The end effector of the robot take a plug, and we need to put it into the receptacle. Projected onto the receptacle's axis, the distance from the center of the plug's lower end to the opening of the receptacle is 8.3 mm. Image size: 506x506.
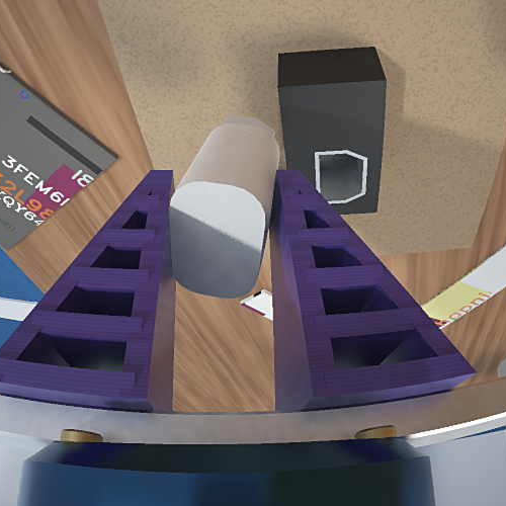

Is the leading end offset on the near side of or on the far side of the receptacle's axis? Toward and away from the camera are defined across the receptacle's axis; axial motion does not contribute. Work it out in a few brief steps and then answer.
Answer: Leading end at [248, 151], receptacle at [341, 178]
Gap along the axis ≈ 8.3 mm
Pushed straight in, it lands at [251, 130]
Its miss has a component of 49.9 px to the near side
Scale that way ≈ 2.77 px/mm
Offset = 49.9 / 2.77 = 18.0 mm
Answer: near side
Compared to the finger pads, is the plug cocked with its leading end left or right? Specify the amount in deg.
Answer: 12° right
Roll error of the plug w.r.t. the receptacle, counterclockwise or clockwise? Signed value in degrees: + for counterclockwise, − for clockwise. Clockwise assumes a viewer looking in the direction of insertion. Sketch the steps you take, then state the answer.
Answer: Across its leading end, its midline runs from [225, 147] to [272, 154]
Matched to the receptacle, that would run from [225, 151] to [272, 150]
So it's rolled about 11° clockwise
Answer: -11
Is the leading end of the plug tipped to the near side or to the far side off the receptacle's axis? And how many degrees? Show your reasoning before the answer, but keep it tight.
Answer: Leading end at [248, 151]
30 mm back along its center line: [226, 212]
If it were straight, that would be at [237, 248]
The difference has a component of 30.8 px to the near side
At about 3.26 px/mm, that's 30.8 / 3.26 = 9.4 mm
Its tail end leans asin(9.4 / 30) = 18° that way, so its leading end points to the far side
Answer: 18° to the far side
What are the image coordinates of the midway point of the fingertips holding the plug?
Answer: [224, 197]
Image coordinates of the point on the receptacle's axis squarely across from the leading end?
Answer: [343, 199]
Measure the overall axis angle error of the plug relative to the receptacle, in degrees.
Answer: 19
